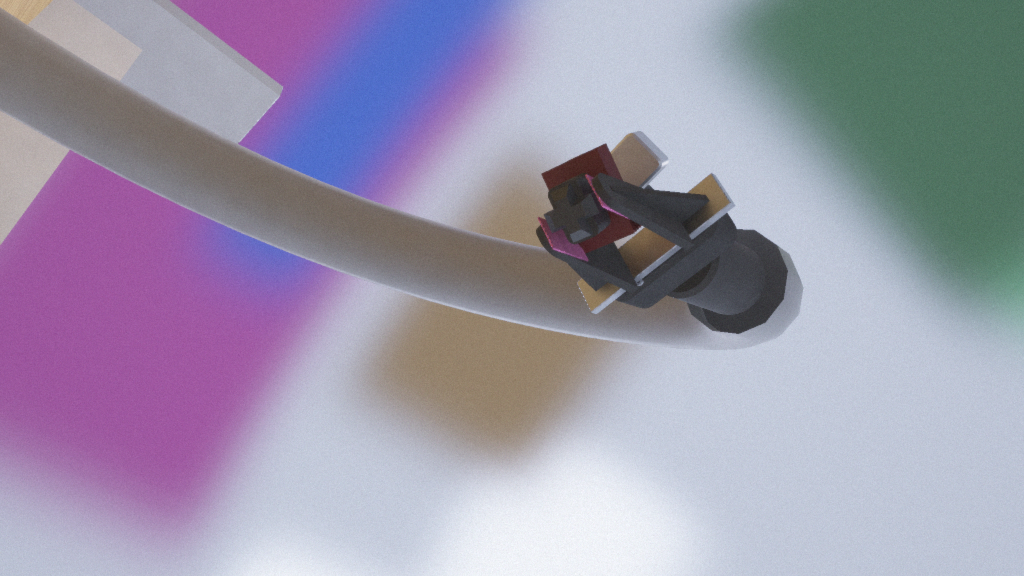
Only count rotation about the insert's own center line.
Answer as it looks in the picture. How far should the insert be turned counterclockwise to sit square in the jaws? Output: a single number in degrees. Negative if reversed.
16
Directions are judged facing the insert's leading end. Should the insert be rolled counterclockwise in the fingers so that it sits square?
yes
